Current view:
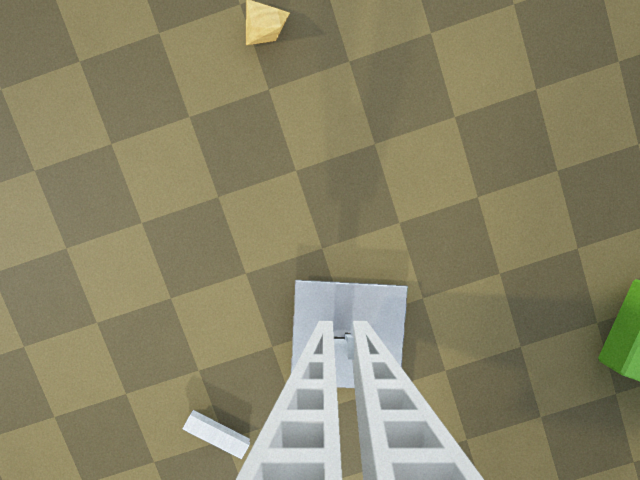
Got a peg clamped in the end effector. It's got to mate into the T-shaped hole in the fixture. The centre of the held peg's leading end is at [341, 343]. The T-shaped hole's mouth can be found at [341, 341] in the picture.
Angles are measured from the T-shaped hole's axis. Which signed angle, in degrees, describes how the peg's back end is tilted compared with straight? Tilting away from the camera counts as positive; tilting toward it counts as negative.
-17°
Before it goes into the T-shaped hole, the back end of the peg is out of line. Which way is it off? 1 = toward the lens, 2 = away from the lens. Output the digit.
1
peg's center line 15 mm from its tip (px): [342, 345]
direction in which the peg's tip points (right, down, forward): [0.02, 0.18, 0.98]
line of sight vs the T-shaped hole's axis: 21 deg
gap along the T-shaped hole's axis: 2.4 mm
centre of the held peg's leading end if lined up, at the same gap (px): [341, 343]
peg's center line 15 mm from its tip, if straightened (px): [343, 358]
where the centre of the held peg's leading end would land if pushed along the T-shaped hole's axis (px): [340, 341]
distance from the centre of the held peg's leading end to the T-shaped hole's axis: 0.1 mm
